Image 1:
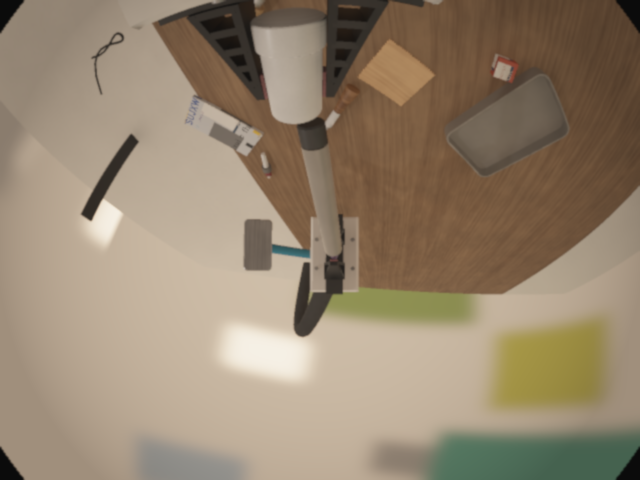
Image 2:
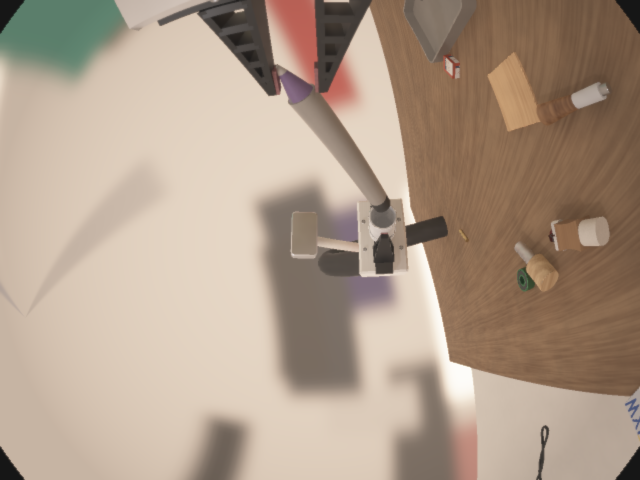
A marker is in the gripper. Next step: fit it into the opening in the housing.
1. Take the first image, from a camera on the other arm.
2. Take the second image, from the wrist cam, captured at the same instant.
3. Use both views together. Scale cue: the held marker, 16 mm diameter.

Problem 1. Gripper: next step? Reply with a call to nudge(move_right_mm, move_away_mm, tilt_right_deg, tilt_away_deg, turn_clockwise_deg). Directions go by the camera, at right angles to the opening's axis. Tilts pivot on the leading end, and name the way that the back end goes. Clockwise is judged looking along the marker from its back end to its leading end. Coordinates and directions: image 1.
nudge(-6.7, 0.8, -7, 18, 0)
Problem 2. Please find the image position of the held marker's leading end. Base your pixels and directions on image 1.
[310, 122]
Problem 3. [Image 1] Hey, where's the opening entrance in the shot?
[296, 107]
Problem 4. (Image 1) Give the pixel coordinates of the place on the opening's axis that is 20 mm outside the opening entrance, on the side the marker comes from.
[299, 133]
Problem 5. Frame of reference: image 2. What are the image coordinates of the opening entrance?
[382, 215]
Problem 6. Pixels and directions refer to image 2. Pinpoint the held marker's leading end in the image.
[382, 204]
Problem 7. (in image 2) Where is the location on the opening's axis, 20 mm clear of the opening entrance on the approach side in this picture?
[383, 208]
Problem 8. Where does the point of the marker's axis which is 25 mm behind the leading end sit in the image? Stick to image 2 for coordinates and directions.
[372, 190]
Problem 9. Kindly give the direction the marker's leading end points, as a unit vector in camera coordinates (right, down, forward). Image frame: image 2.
[0.51, 0.33, 0.79]
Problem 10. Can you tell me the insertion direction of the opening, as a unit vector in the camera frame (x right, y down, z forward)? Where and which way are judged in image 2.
[0.23, 0.22, 0.95]
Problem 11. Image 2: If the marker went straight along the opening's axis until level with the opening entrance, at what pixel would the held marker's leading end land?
[382, 208]
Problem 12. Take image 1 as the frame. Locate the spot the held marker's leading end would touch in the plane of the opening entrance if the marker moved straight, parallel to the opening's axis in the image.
[309, 107]
